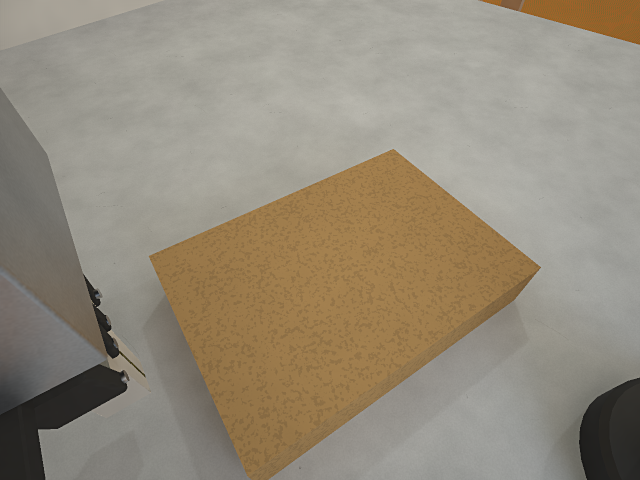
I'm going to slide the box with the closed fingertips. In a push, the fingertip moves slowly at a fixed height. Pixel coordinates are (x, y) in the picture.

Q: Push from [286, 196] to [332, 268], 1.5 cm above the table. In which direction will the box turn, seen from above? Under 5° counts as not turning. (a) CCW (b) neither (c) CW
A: b
